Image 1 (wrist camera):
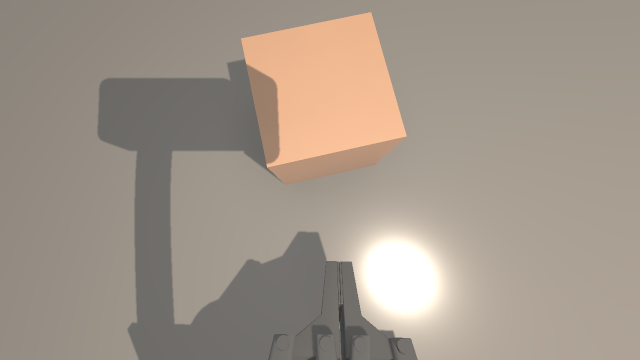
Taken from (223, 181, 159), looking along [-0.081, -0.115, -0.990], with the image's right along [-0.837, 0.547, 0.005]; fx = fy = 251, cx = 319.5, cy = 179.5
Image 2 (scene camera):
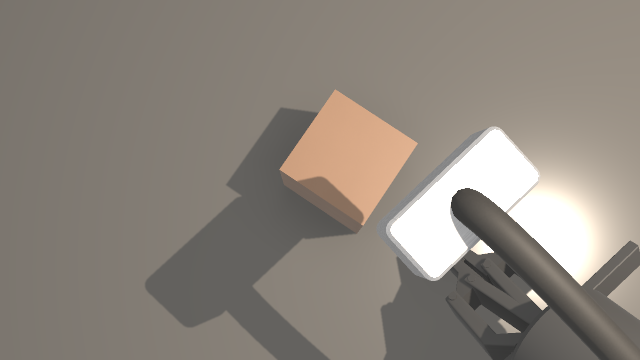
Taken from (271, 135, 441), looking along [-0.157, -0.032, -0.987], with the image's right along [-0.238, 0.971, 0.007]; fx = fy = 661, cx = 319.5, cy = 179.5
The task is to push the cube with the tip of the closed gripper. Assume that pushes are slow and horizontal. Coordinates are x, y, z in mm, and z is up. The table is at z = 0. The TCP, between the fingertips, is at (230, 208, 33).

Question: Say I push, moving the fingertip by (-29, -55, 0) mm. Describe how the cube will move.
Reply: It slides along with almost no turn.

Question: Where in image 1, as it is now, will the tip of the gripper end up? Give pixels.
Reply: (325, 146)

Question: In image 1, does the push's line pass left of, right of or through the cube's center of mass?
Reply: Through it
